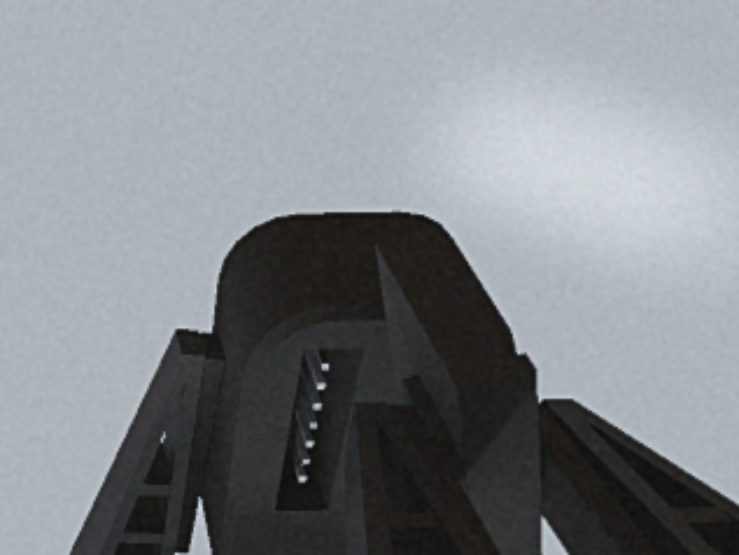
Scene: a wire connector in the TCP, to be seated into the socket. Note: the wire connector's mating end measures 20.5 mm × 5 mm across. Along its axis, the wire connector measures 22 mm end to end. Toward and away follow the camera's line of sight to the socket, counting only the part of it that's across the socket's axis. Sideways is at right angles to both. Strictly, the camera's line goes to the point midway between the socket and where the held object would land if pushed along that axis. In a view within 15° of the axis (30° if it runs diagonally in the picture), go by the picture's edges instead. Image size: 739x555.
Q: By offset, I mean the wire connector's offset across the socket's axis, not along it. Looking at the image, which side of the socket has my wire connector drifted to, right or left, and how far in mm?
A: Right, 12.3 mm
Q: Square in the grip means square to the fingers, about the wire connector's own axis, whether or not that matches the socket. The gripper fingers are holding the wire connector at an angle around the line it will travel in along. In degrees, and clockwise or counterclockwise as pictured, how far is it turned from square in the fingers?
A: 18 degrees, counterclockwise
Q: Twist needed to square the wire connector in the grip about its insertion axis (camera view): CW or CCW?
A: CW
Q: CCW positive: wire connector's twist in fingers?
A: +18°
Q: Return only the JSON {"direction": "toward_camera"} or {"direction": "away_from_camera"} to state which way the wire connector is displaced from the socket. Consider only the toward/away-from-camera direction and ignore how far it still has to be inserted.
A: {"direction": "toward_camera"}
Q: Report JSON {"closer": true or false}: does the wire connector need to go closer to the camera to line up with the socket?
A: {"closer": false}
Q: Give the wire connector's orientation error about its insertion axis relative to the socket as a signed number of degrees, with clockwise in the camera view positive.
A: -18°
